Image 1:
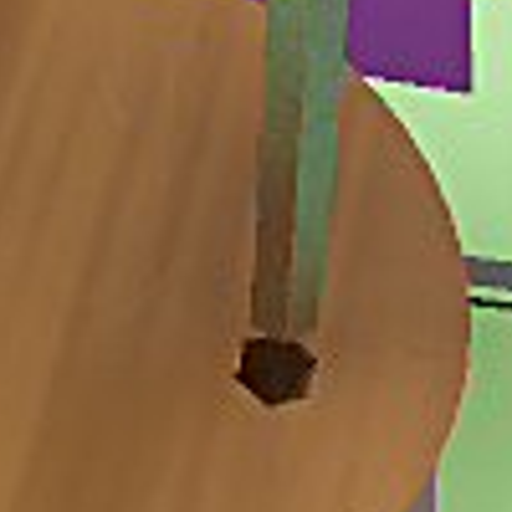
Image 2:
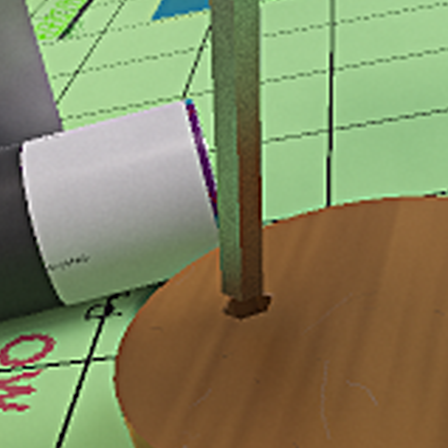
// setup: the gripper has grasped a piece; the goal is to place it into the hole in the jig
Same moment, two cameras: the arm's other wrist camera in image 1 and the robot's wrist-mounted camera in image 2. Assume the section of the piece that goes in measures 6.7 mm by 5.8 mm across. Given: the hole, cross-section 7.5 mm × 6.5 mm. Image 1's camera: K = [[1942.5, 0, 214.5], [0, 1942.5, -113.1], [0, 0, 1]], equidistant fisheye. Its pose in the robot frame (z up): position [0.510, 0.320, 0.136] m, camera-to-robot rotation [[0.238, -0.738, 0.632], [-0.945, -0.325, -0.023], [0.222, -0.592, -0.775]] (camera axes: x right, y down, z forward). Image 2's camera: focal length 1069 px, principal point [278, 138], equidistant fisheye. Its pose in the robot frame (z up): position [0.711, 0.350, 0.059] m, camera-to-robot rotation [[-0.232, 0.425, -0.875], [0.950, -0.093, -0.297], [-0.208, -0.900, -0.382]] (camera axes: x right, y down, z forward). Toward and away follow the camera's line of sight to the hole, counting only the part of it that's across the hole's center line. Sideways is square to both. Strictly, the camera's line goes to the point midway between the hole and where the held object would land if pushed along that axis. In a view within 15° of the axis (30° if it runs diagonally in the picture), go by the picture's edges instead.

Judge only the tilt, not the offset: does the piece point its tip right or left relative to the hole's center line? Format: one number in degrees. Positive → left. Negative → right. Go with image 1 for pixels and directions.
-16

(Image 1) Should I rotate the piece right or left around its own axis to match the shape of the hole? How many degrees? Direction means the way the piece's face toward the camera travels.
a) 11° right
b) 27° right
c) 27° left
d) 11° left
d

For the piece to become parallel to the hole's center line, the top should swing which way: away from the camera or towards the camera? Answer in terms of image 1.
towards

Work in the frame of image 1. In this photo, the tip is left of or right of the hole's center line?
left

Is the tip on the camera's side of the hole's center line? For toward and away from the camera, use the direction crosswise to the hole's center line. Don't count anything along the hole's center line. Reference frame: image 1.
no
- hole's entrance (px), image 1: [275, 367]
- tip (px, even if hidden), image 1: [283, 315]
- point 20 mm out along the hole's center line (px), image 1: [336, 273]
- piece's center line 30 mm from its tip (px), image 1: [300, 87]
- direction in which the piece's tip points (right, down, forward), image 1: [-0.02, 0.75, 0.66]
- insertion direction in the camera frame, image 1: [-0.22, 0.59, 0.77]
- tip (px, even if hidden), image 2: [242, 287]
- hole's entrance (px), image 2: [247, 303]
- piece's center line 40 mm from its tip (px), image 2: [235, 35]
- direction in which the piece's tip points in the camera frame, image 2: [0.00, 0.83, 0.56]
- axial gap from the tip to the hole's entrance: 4.7 mm
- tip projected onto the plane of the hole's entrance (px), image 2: [250, 314]
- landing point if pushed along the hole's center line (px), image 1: [270, 335]

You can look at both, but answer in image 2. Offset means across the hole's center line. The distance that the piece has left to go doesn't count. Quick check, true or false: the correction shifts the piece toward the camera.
False
